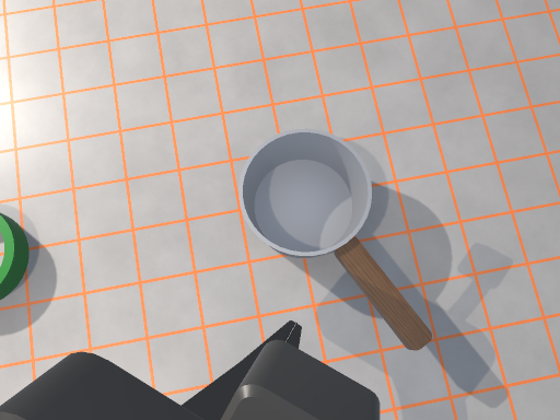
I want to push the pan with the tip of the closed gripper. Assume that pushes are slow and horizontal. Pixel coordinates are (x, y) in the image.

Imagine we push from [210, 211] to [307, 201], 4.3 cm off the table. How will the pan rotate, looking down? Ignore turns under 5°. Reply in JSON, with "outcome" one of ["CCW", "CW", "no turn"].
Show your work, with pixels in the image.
In the image, it goes mostly right.
The center of mass is at [309, 208]. Projected to the push's height, it's at [310, 200].
The push's line passes through the center of mass.
Pushing right, through the center of mass, slides it with almost no turn.
Answer: {"outcome": "no turn"}
